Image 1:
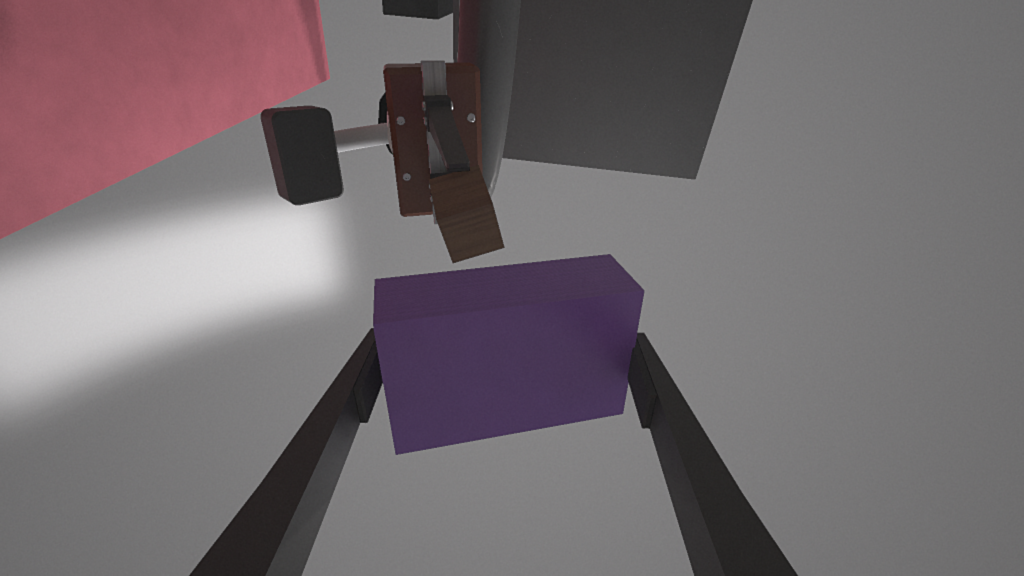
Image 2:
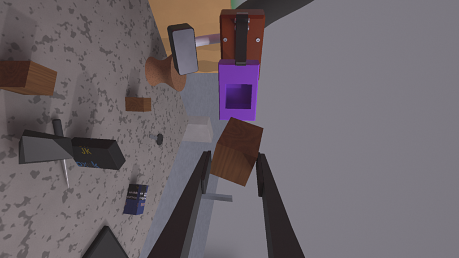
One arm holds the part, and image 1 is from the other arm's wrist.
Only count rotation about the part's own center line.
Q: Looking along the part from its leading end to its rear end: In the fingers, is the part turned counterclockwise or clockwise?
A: Counterclockwise
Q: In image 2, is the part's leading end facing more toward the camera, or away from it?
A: Away
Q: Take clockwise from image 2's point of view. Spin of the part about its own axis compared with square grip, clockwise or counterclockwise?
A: Clockwise
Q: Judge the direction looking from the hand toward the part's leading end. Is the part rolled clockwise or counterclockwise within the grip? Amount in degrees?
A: 14 degrees clockwise
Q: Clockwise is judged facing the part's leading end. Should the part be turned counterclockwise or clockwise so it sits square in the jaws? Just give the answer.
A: Clockwise
